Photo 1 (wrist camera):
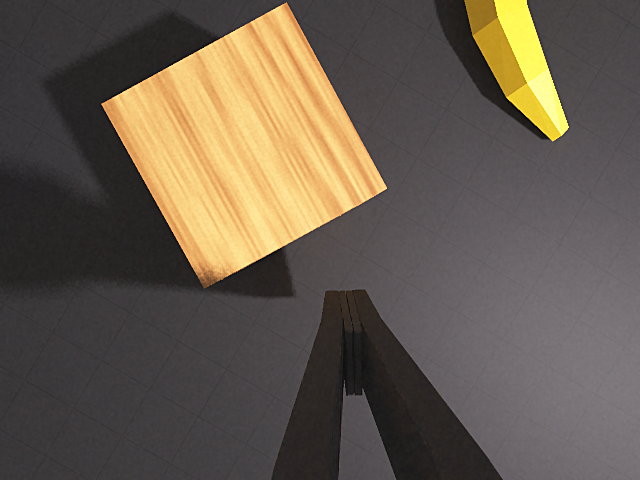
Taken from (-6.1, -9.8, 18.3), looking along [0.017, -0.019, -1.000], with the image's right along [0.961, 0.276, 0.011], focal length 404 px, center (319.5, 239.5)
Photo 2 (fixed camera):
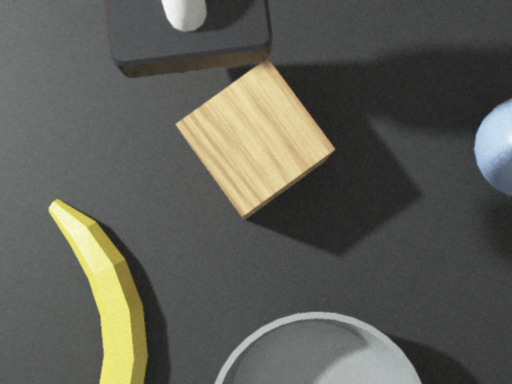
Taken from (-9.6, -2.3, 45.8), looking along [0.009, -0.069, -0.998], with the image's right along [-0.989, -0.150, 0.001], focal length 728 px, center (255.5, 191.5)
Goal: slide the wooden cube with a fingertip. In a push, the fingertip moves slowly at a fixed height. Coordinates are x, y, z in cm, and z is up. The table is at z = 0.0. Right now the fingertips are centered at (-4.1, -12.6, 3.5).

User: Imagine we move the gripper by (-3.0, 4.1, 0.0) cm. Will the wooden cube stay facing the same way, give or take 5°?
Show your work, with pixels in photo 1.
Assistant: The push goes from (345, 318) to (297, 188).
In photo 1, it goes mostly up.
The center of mass is at (259, 163).
The push's line passes right of the center of mass.
Pushing up, right of the center of mass, turns it counterclockwise.
Answer: No.

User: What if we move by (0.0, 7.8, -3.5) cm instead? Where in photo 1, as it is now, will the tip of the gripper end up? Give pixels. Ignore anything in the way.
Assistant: (388, 134)

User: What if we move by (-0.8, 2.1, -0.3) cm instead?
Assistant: (340, 257)
